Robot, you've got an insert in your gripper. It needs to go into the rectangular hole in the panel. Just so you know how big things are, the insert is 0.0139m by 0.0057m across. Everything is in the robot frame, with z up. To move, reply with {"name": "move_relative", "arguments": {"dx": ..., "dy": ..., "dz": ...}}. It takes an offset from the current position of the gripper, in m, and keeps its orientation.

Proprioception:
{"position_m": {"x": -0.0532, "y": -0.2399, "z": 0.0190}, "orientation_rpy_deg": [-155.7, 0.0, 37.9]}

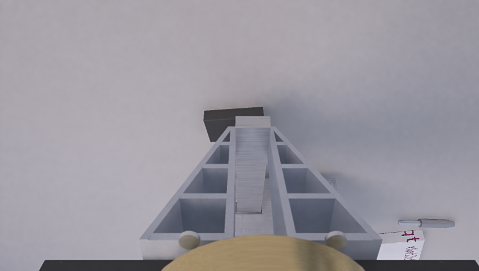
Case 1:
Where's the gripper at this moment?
{"x": -0.0532, "y": -0.2399, "z": 0.0190}
